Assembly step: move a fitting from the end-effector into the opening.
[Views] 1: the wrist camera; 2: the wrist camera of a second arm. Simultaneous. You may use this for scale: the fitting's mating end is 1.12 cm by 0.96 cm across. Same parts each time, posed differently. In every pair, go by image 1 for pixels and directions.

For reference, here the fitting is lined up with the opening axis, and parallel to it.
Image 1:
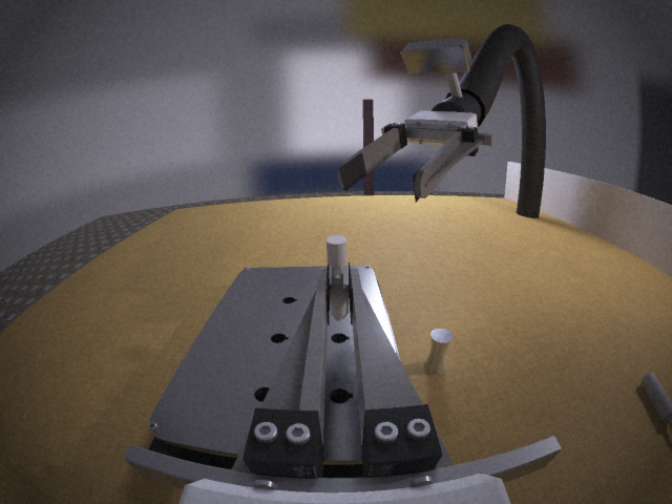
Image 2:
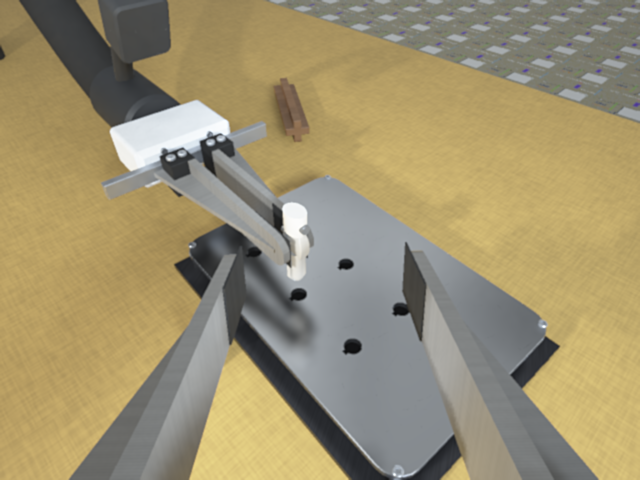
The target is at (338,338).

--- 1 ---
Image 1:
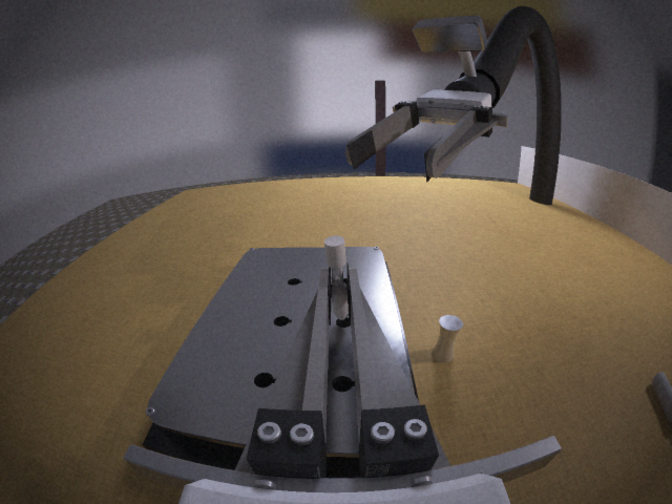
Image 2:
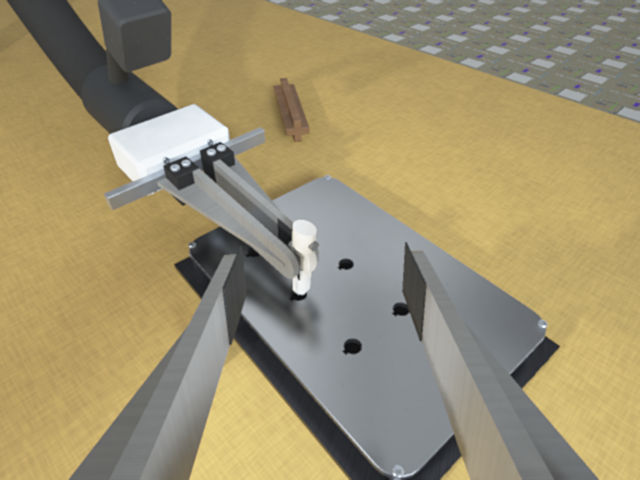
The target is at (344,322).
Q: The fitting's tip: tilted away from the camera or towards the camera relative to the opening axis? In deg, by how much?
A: 1 degree towards

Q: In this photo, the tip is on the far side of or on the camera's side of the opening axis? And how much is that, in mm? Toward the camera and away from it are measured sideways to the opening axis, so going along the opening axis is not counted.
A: 1 mm to the far side

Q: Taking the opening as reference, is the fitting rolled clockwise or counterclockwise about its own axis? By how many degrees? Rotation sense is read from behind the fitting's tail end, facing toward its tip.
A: 2 degrees counterclockwise
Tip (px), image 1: (341,317)

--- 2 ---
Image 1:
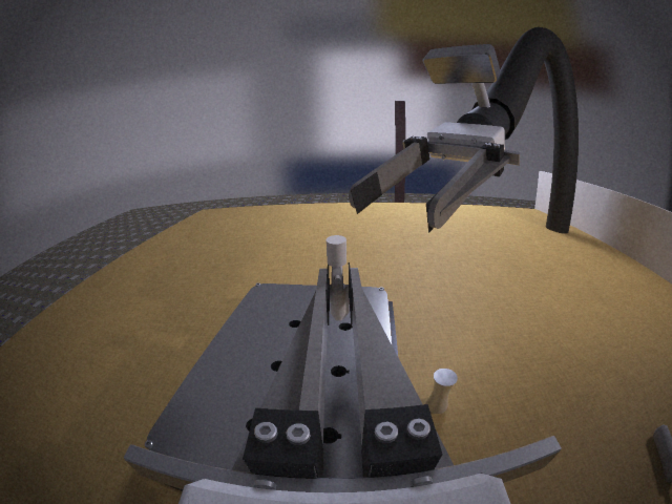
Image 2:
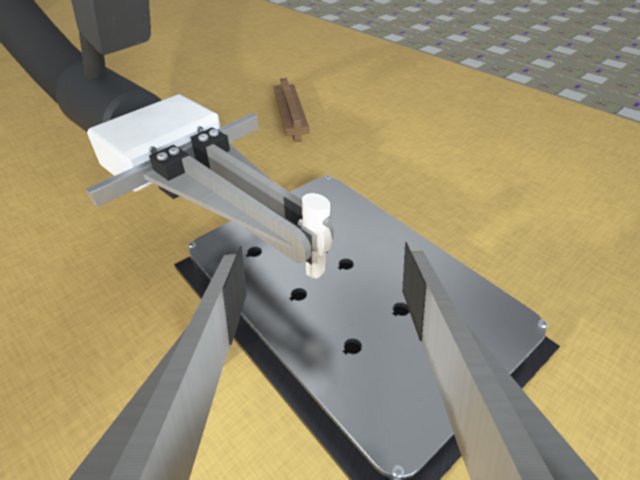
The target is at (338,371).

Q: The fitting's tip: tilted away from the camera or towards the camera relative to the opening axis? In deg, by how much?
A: 0 degrees

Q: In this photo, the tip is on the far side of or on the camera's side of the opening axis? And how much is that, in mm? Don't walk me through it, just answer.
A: 16 mm to the far side

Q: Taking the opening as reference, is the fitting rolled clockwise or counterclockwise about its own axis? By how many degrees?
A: 7 degrees counterclockwise
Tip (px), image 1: (338,318)

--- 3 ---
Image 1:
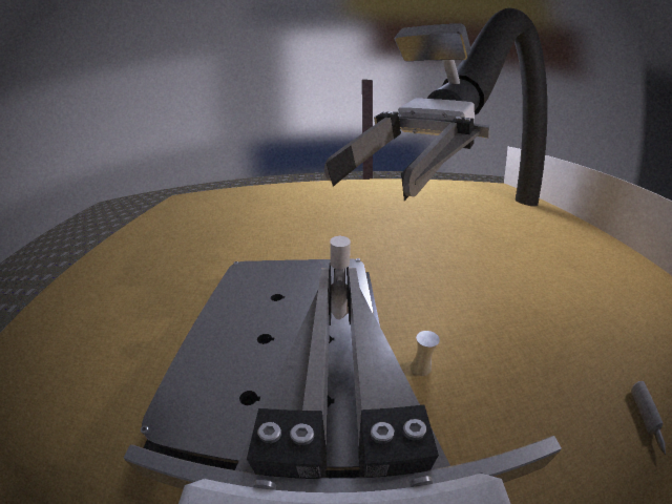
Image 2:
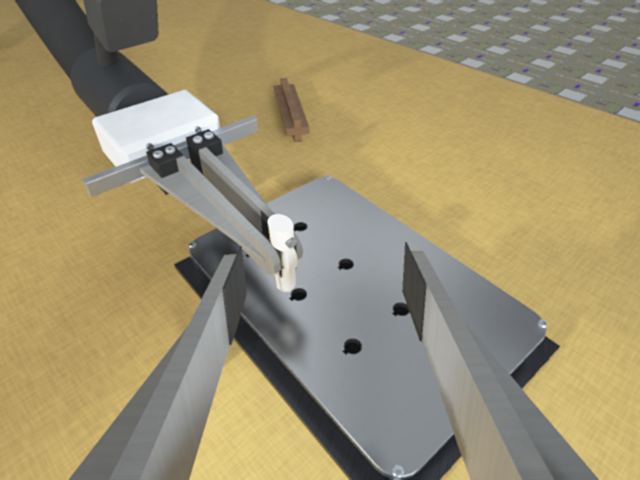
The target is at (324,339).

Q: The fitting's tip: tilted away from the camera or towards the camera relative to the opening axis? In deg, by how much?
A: 0 degrees

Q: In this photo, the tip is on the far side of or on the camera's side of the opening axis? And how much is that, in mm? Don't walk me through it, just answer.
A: 3 mm to the far side

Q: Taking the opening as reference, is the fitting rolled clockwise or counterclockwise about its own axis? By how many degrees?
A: 1 degree clockwise
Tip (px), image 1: (338,317)

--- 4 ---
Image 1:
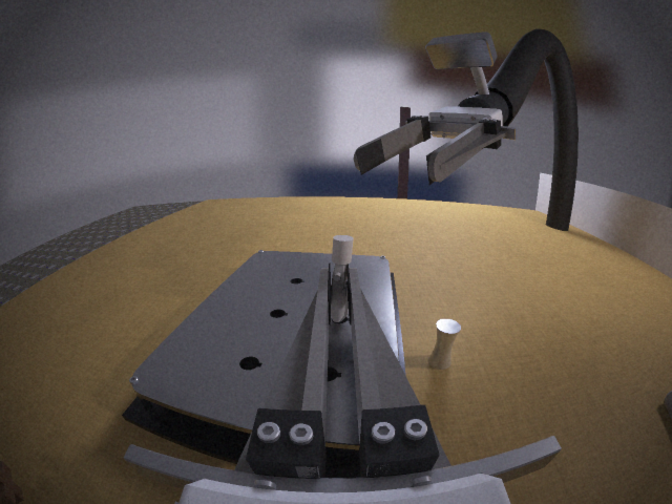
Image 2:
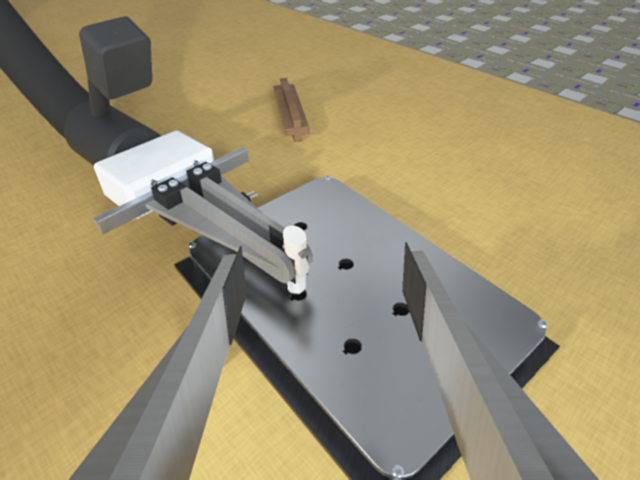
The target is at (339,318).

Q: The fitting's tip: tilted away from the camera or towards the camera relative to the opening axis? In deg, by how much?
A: 4 degrees towards

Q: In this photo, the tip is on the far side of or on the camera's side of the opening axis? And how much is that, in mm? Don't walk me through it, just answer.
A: 2 mm to the camera's side

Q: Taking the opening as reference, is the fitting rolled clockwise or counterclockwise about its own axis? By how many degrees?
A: 4 degrees clockwise
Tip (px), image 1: (336,320)
